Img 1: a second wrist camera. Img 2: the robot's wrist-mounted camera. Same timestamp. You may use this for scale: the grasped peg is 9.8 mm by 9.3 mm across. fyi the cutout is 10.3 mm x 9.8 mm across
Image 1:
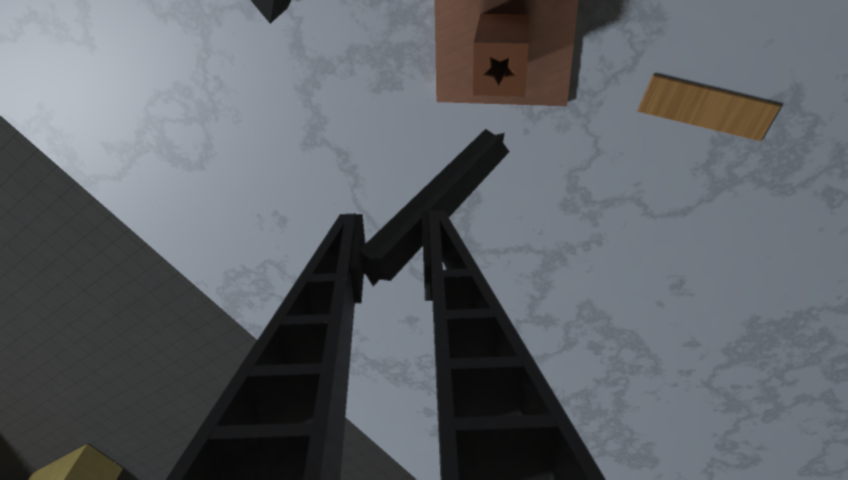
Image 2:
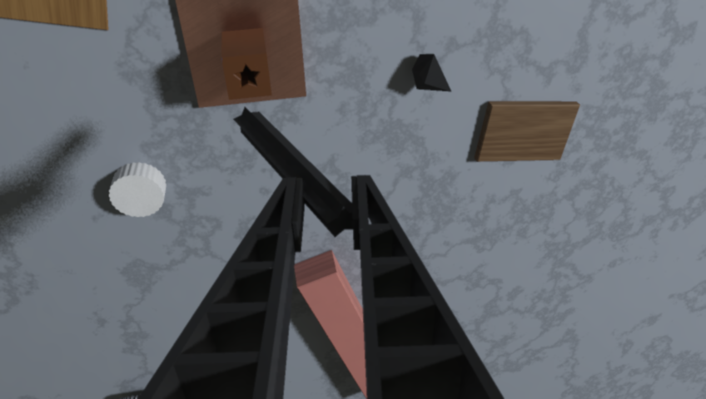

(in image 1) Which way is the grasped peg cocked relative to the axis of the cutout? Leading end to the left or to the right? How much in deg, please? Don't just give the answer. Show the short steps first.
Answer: Leading end at (494, 143)
50 mm back along its center line: (409, 229)
If it were straight, that would be at (483, 244)
The difference has a component of 75.2 px to the left
At about 4.24 px/mm, that's 75.2 / 4.24 = 17.7 mm
Its tail end leans asin(17.7 / 50) = 21° that way, so its leading end points to the right
Answer: right, 21 degrees
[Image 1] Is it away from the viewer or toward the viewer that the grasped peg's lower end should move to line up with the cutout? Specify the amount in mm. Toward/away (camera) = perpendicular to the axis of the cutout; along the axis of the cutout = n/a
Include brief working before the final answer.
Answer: Image 1: leading end at (494, 143), cutout at (499, 70)
Image 2: leading end at (246, 119), cutout at (247, 77)
Let g be the gap along the axis, d the offset away from image 1's camera, and s the offset to the right in image 1
s ≈ 1.1 mm
In image 1 it looks 20.8 mm out along the axis: 0.37 g + 0.93 d - 0.01 s = 20.8
In image 2 it looks 14.4 mm out along the axis: 0.39 g - 0.92 d + 0.01 s = 14.4
Solving: g = 46.3 mm, d = 4.0 mm
Answer: toward, 4.0 mm
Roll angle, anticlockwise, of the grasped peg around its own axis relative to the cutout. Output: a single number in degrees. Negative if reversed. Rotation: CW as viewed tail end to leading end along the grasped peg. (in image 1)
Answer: 0
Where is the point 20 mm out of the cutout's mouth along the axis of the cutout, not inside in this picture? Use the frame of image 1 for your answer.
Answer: (496, 93)
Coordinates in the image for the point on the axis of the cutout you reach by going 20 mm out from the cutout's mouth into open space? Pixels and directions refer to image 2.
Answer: (248, 97)
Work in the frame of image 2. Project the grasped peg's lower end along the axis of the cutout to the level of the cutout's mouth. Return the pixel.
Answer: (244, 67)
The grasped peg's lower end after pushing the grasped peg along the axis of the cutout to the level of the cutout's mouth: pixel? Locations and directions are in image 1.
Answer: (501, 81)
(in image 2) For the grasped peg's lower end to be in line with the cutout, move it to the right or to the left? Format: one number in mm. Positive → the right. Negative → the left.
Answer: 1.2
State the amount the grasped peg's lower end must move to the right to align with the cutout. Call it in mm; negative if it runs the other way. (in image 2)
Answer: 1.2
